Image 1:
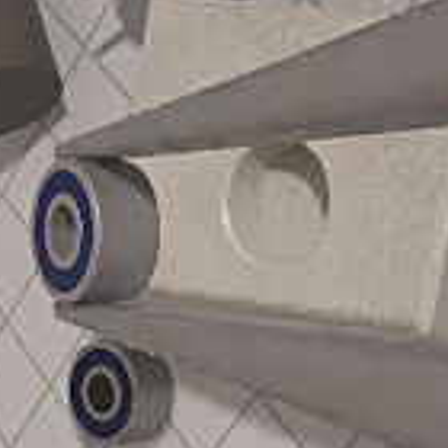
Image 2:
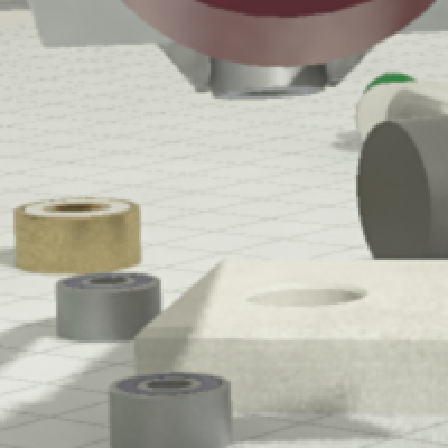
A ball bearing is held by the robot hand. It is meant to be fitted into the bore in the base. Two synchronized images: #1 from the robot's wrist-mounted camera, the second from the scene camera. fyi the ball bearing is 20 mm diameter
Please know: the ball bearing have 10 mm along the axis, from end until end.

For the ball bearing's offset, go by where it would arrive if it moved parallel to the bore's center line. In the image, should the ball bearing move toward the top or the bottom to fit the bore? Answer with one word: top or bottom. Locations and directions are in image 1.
top

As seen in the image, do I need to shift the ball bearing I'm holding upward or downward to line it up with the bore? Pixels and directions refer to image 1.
upward

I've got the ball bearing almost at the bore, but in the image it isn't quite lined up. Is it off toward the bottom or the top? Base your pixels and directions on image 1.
bottom

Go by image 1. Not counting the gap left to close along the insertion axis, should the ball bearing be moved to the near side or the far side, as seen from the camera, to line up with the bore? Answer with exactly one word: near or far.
far

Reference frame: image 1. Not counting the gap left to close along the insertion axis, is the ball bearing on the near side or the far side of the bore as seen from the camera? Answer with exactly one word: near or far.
near

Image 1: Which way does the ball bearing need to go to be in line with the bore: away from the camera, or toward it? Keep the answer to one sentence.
It needs to go away from the camera.

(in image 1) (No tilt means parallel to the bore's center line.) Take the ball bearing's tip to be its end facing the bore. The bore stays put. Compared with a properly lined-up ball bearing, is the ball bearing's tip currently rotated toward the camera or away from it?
The tip is rotated 13° toward the camera.

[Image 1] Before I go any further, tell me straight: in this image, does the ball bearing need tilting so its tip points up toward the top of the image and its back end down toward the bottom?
No

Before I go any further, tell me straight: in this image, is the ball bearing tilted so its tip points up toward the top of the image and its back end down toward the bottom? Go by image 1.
Yes
